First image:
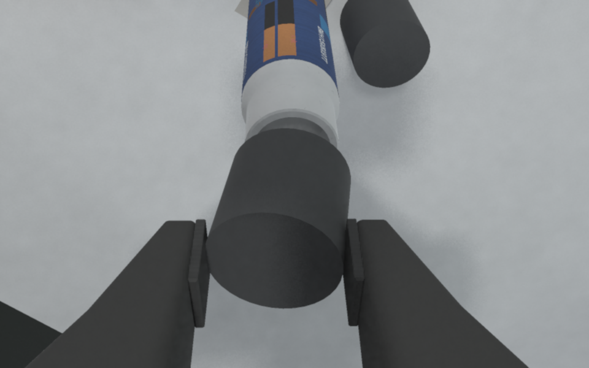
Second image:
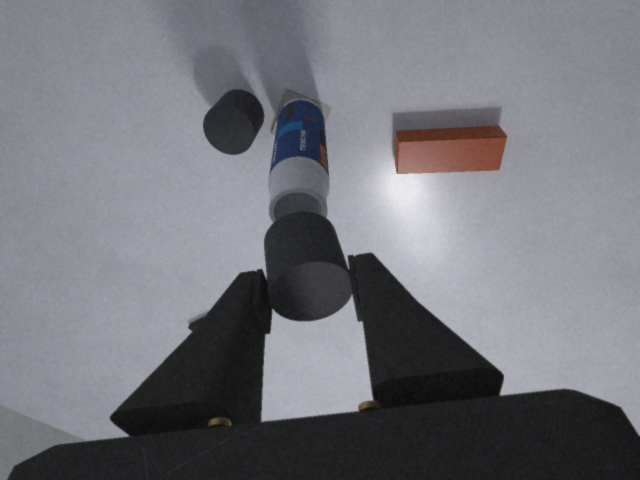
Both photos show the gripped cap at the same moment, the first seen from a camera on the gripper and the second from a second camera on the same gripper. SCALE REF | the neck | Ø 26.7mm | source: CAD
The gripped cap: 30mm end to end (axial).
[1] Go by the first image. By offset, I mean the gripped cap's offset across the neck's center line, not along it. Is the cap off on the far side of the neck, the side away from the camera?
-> No
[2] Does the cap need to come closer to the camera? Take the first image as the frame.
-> No.
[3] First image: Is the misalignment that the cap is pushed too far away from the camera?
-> No
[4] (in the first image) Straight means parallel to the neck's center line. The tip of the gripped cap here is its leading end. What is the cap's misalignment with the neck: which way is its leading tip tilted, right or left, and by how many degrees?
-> Right, 9 degrees
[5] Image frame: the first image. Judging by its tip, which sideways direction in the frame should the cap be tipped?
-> Left
